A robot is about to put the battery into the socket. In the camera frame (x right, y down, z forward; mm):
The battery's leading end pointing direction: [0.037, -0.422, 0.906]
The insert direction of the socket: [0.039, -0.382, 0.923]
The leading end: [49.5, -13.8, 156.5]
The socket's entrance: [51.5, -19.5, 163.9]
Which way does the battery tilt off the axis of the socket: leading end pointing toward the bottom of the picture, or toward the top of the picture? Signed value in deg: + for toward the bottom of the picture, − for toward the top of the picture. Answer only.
-3
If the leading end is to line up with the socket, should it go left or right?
right
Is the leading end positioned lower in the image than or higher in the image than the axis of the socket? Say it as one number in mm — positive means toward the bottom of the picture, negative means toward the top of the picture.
2.4
